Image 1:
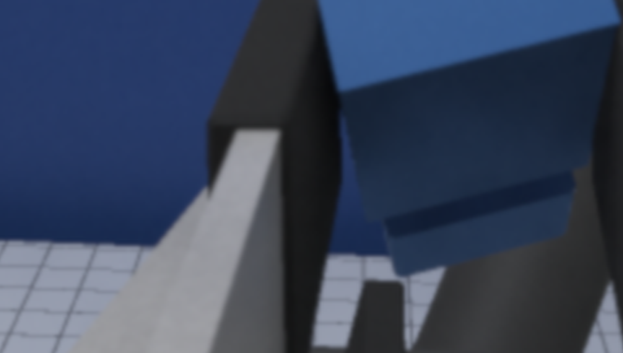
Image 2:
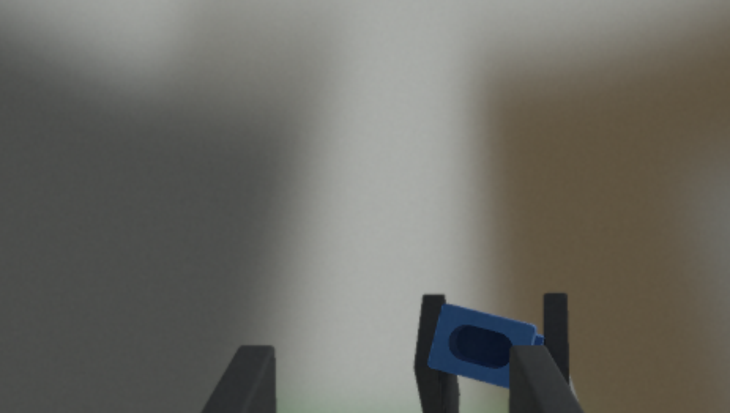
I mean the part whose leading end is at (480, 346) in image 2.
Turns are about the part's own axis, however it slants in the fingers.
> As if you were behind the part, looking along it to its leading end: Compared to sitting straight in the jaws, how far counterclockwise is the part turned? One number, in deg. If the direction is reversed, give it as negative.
14
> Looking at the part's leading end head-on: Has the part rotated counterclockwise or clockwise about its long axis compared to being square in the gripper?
clockwise
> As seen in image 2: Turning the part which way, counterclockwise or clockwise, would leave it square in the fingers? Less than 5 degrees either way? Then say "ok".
counterclockwise
